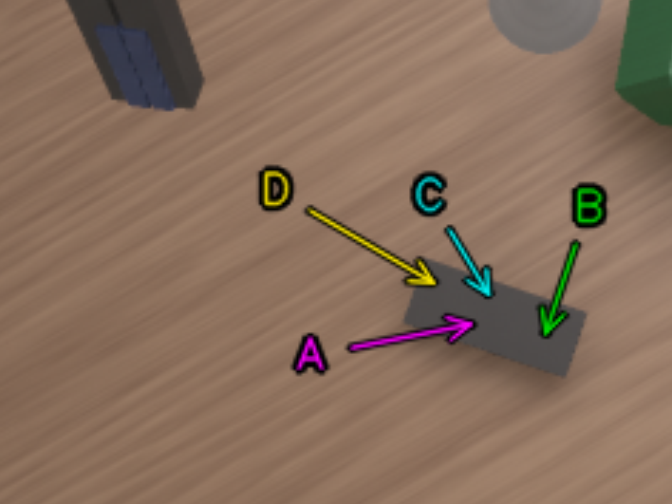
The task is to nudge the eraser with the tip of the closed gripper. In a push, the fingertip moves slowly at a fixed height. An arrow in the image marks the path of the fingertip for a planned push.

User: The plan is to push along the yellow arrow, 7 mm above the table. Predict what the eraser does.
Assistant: It slides along with almost no turn.
